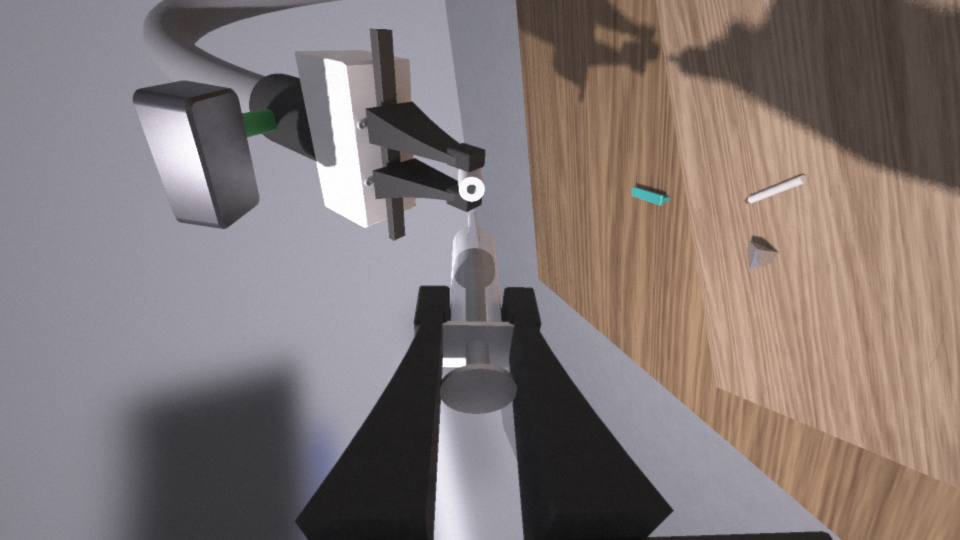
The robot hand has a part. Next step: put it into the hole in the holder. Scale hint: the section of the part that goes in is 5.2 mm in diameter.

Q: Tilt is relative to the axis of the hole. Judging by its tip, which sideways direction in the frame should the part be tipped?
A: Left

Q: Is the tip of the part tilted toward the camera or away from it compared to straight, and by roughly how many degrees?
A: Toward the camera, 2°

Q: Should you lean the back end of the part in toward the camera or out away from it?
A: toward

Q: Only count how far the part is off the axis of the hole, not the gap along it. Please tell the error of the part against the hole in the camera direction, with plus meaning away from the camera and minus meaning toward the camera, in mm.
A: +3 mm

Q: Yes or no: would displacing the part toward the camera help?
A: Yes

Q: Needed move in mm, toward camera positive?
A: 3 mm
